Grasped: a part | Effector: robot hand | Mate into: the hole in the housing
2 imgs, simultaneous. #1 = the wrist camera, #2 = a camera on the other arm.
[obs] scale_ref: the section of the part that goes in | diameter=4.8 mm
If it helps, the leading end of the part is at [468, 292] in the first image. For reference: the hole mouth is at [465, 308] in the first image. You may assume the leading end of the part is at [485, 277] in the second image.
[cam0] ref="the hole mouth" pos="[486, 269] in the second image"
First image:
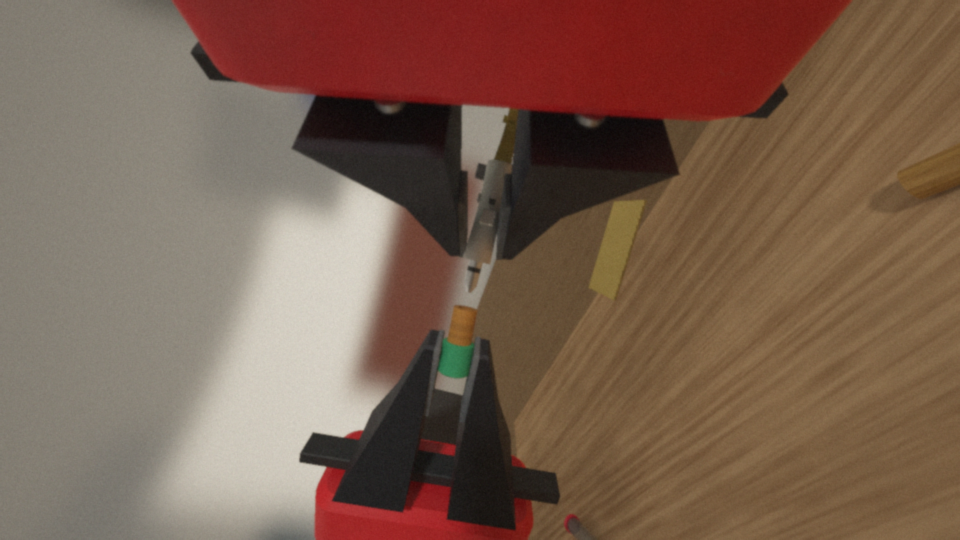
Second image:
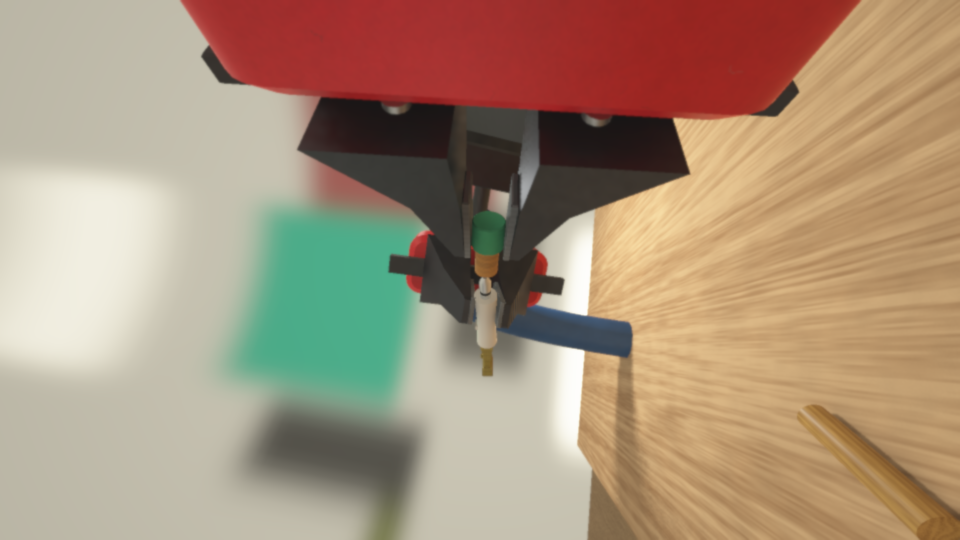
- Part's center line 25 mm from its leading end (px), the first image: [486, 223]
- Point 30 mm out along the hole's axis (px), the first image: [481, 226]
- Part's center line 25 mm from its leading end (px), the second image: [486, 314]
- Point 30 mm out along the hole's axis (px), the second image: [483, 315]
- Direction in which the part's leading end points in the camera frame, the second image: [-0.02, -0.71, -0.70]
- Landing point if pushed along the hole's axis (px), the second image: [485, 266]
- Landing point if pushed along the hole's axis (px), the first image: [464, 308]

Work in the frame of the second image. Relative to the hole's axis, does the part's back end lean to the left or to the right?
Right

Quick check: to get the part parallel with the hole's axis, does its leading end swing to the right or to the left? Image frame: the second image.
Right

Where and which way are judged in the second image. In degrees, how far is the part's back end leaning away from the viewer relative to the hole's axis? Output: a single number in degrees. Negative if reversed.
0

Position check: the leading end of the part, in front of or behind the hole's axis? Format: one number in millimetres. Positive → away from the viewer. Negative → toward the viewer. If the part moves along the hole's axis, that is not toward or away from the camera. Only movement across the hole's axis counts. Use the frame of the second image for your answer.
1.6

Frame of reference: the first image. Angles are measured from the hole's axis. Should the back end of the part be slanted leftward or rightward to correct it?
It should be slanted leftward.

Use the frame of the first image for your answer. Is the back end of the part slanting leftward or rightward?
It slants rightward.

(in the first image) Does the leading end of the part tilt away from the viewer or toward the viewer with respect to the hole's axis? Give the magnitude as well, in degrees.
0°
